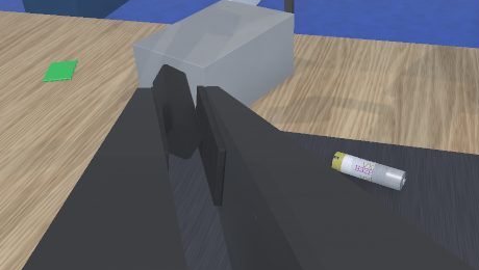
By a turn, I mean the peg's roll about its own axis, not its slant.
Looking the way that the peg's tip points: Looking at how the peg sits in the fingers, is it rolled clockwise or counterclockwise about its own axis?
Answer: clockwise

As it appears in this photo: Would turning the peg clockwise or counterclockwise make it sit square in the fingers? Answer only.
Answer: counterclockwise
